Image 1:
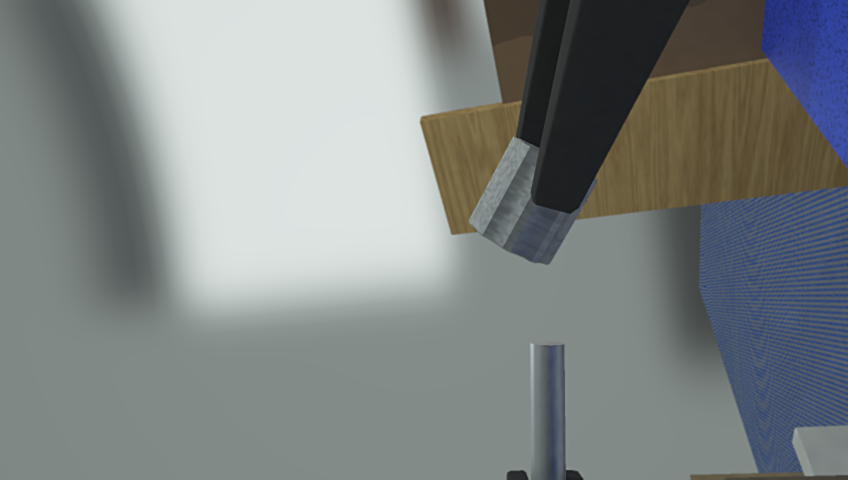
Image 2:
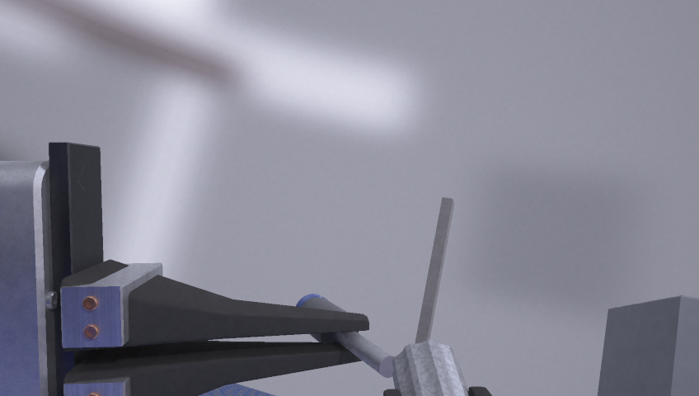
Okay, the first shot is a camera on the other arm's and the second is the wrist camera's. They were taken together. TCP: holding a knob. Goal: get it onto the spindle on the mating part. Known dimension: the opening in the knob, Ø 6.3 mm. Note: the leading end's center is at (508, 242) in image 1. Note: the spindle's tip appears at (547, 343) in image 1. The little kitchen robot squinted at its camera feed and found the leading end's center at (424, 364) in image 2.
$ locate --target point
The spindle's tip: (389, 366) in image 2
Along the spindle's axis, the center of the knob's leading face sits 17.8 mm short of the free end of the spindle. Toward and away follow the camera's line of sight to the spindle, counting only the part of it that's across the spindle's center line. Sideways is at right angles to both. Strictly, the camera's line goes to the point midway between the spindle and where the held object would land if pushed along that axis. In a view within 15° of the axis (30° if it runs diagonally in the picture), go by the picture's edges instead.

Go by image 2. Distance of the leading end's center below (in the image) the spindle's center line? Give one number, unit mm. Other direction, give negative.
-5
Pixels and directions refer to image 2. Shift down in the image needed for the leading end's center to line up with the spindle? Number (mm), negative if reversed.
+5
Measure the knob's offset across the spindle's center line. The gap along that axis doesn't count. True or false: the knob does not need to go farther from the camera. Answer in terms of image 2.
False
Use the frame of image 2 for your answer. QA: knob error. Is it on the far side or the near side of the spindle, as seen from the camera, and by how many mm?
Near side, 4 mm
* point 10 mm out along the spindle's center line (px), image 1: (546, 286)
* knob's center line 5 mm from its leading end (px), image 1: (522, 217)
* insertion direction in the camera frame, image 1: [0.00, 1.00, -0.05]
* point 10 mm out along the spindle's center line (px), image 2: (407, 379)
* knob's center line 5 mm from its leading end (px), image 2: (428, 380)
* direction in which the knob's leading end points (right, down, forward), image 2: [-0.06, -0.47, 0.88]
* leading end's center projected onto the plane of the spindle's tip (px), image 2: (389, 342)
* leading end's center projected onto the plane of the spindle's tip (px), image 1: (509, 343)
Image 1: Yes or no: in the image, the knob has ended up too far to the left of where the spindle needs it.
Yes
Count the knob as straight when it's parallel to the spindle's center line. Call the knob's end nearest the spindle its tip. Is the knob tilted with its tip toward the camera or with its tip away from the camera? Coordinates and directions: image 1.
It's tilted 13.7° with its tip away from the camera.
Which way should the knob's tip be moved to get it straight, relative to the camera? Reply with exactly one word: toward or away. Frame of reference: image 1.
toward
